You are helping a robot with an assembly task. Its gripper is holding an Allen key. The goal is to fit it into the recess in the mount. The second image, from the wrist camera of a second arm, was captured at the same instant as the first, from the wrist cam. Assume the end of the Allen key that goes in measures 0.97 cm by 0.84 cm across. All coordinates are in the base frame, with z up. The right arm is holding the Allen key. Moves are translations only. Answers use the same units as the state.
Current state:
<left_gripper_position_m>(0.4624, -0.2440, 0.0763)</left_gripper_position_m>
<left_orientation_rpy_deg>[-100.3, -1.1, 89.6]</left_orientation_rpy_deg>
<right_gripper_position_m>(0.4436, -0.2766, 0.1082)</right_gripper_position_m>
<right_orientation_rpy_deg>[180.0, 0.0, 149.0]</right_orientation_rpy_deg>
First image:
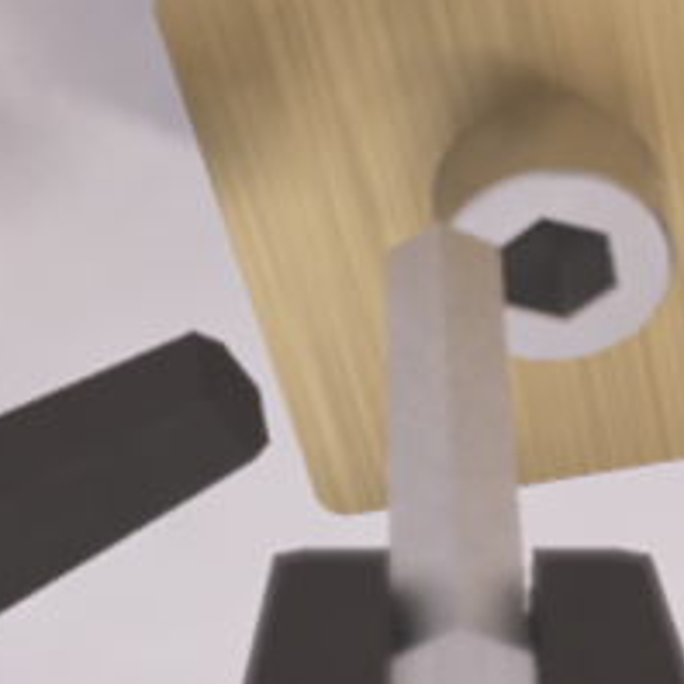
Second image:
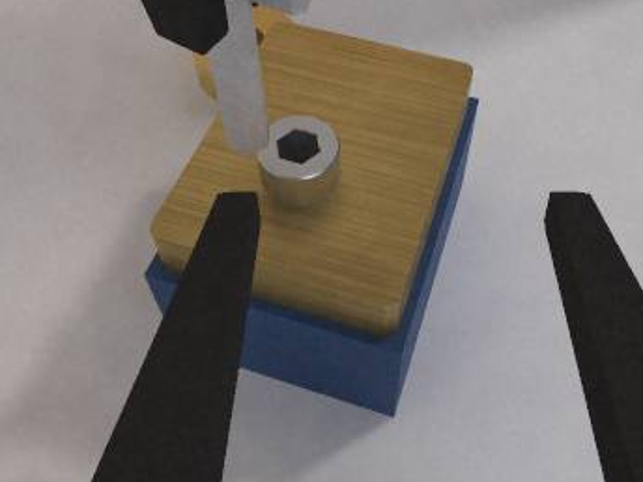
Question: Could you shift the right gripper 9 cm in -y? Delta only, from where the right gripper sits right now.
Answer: (0.0000, -0.0900, 0.0000)
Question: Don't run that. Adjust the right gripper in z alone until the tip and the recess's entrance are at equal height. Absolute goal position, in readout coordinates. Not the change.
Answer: (0.4436, -0.2766, 0.1007)
